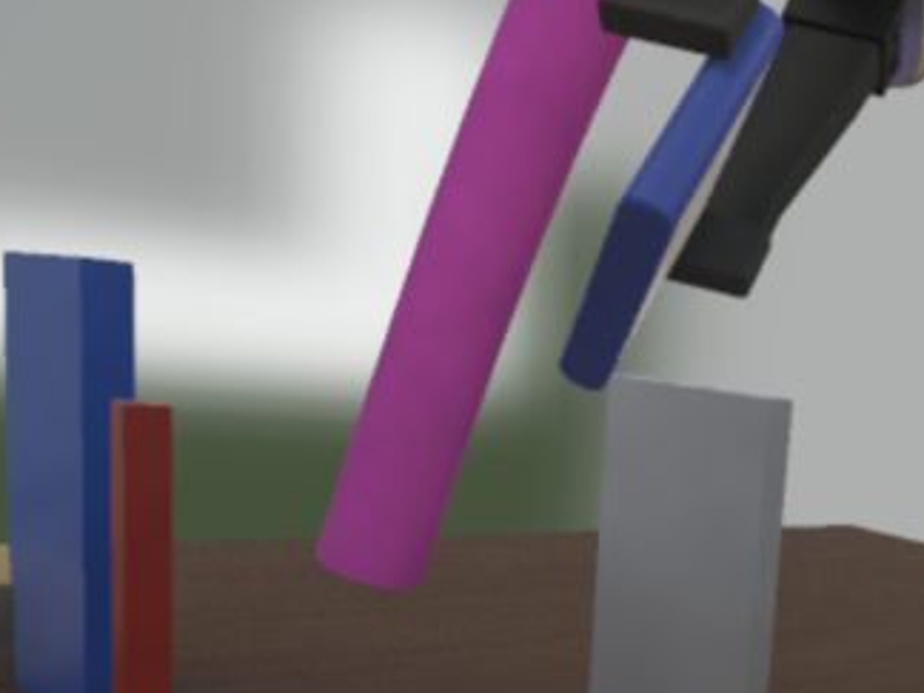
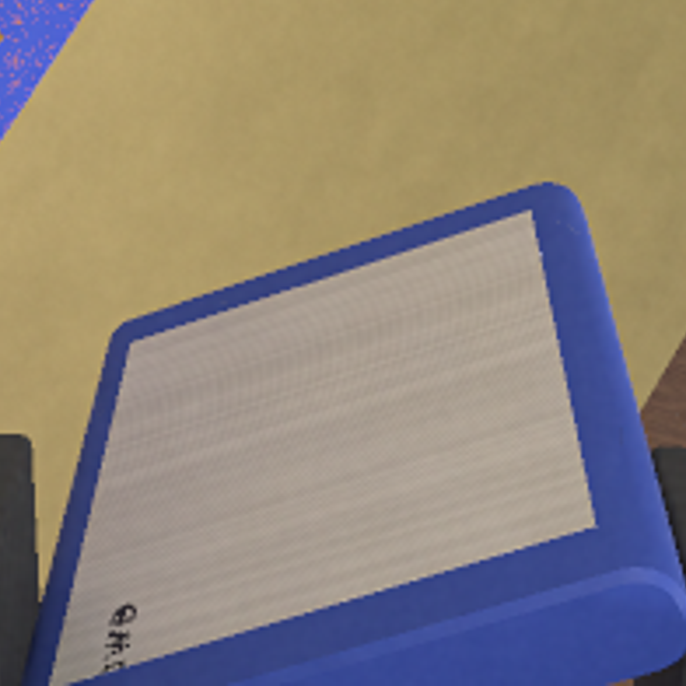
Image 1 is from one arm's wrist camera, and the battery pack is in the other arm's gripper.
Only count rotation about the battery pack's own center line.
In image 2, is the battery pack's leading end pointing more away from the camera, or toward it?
away
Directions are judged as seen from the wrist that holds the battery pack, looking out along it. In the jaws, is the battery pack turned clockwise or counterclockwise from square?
counterclockwise
